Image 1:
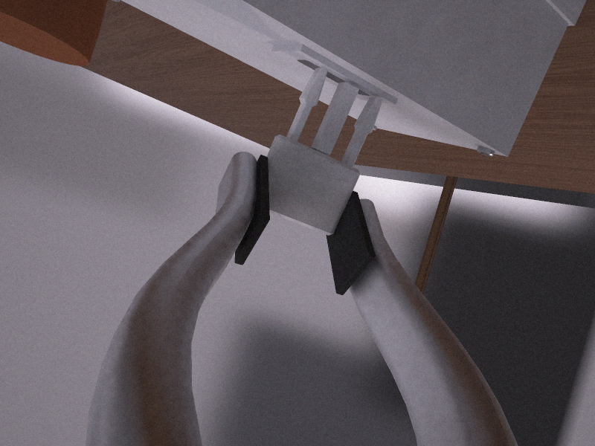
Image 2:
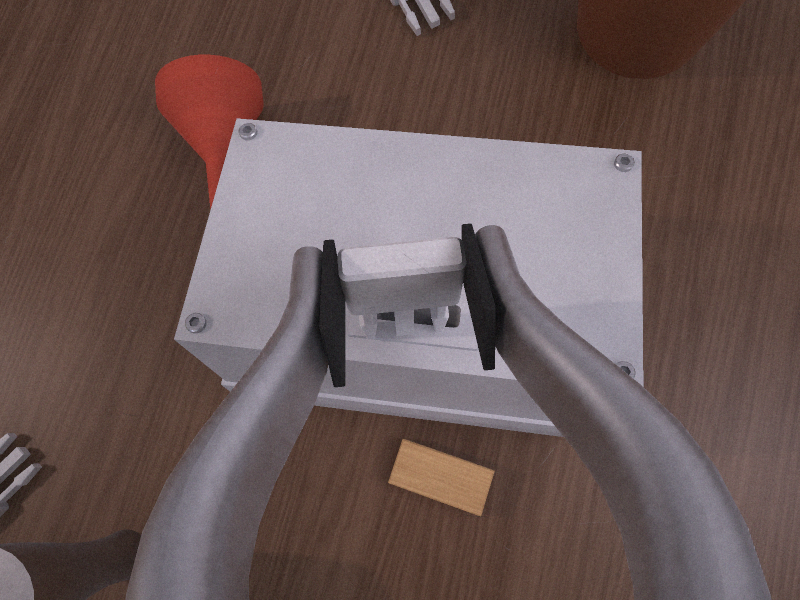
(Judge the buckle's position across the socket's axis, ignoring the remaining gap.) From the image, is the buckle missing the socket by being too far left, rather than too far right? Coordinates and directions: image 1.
No
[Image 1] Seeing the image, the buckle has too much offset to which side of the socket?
The right
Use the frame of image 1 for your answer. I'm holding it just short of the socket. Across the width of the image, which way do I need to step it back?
To the left.
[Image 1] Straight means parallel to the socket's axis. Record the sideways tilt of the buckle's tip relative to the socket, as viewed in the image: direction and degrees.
Right, 2°
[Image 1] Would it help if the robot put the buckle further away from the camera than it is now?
Yes
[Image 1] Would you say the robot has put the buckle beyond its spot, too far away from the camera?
No
